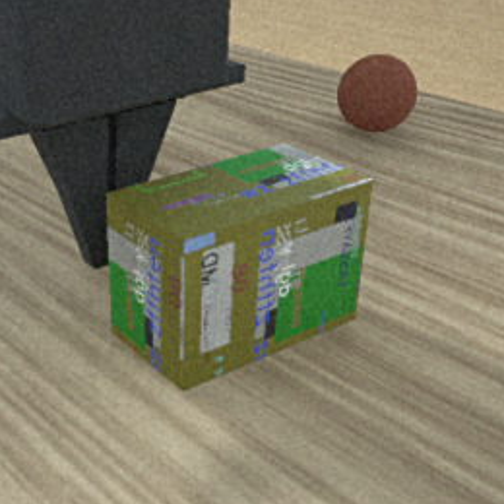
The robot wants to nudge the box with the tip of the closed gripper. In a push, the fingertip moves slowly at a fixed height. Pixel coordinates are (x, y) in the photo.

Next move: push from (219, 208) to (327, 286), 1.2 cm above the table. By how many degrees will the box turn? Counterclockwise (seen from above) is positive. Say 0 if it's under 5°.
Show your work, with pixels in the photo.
In the photo, it goes mostly right.
The center of mass is at (236, 259). Projected to the push's height, it's at (234, 293).
The push's line passes above the center of mass.
Pushing right, above the center of mass, turns it clockwise.
Answer: -42
